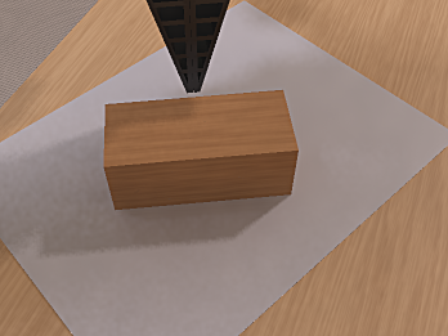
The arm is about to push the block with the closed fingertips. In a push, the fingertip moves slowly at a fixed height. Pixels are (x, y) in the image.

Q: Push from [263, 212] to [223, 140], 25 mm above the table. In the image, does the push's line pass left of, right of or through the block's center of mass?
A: Right of it

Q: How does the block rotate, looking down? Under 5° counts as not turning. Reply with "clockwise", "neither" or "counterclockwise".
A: counterclockwise
